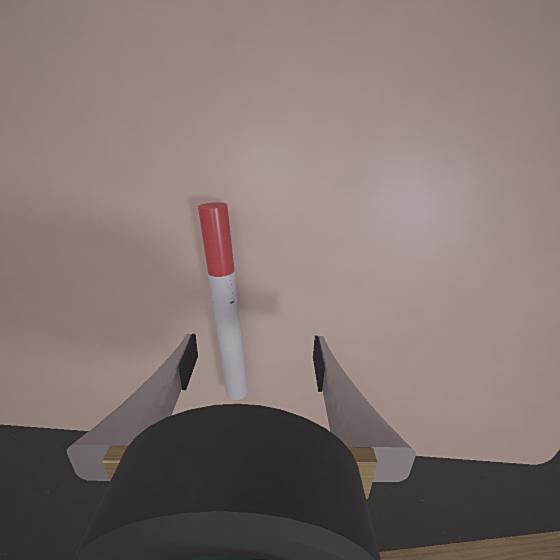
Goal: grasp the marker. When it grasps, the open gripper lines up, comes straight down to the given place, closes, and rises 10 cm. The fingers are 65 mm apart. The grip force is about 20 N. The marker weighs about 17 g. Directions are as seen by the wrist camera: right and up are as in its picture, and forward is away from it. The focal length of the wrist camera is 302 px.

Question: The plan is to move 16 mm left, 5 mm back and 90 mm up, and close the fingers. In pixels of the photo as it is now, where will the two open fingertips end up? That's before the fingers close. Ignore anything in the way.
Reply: (165, 181) and (285, 183)

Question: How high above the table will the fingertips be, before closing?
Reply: 5 mm

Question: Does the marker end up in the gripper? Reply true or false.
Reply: false
